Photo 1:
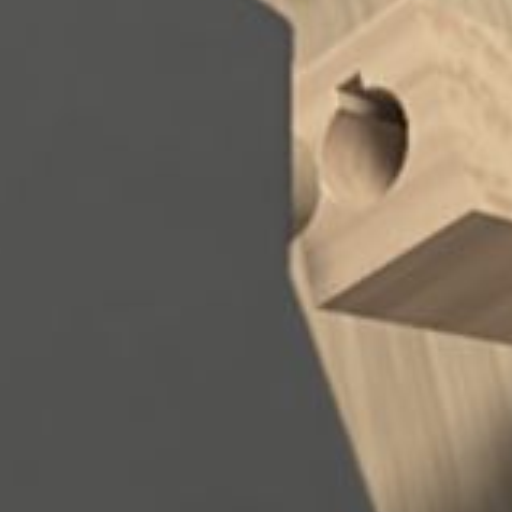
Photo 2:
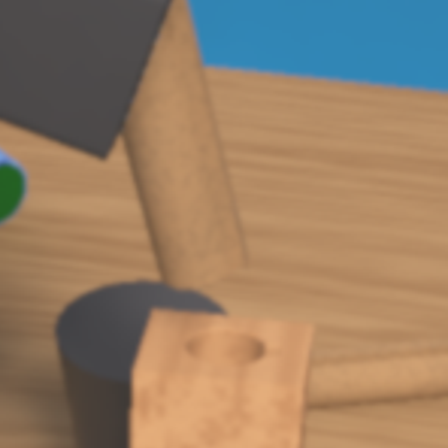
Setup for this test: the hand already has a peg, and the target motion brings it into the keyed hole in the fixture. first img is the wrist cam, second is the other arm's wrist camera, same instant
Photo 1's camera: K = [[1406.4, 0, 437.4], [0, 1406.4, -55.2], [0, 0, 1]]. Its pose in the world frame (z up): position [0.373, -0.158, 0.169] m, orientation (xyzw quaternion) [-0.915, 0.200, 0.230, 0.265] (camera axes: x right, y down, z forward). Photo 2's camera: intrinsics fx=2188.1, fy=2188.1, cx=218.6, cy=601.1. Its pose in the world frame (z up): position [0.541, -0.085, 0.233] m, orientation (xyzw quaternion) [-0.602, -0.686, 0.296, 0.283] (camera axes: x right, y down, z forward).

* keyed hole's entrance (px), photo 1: [362, 146]
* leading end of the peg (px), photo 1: [268, 188]
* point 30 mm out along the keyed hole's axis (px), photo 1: [49, 49]
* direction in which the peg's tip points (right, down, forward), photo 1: [0.40, 0.23, 0.88]
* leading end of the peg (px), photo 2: [197, 267]
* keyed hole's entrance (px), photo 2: [226, 346]
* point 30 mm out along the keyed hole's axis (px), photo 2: [239, 107]
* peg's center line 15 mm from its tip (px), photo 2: [170, 161]
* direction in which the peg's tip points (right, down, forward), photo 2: [0.20, 0.71, 0.68]
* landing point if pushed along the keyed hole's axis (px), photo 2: [194, 333]
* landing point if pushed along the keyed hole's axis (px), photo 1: [347, 209]
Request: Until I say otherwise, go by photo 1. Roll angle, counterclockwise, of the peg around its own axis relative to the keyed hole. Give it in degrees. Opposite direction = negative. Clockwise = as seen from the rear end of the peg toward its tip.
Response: -2.1
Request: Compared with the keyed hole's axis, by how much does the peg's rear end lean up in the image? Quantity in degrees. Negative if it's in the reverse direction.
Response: -2.3
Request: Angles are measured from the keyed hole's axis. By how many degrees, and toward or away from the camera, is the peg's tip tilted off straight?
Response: 18.1 degrees, away from the camera.
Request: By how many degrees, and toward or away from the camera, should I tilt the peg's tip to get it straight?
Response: 18.1 degrees, toward the camera.
